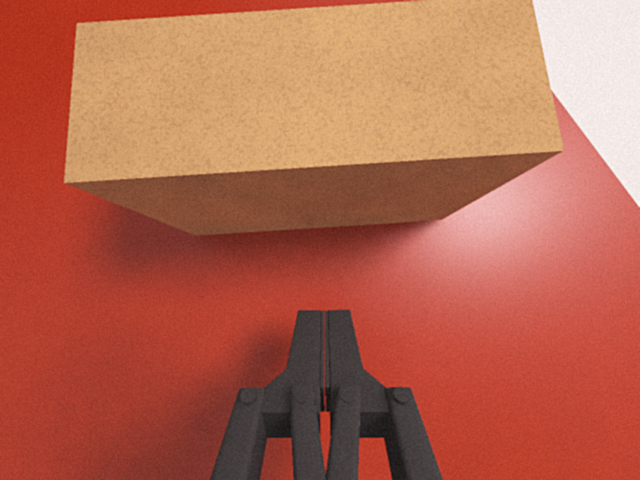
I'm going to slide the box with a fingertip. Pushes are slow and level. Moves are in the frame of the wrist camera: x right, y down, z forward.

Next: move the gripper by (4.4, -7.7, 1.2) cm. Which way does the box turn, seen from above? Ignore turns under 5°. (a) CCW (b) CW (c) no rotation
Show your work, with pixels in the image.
The push goes from (324, 322) to (421, 143).
In the image, it goes mostly up.
The center of mass is at (313, 150).
The push's line passes right of the center of mass.
Pushing up, right of the center of mass, turns it counterclockwise.
Answer: a
